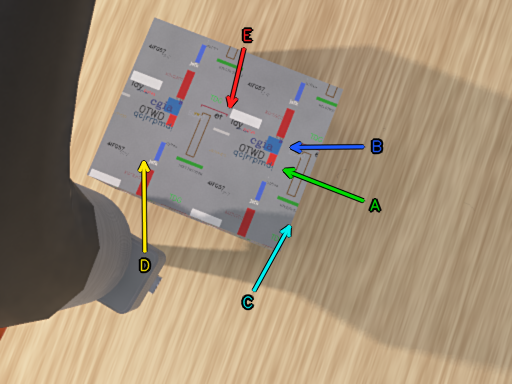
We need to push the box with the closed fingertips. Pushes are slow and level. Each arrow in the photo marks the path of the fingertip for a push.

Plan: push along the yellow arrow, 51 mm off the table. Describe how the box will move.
It slides, and turns clockwise by about 15° (seen from above).
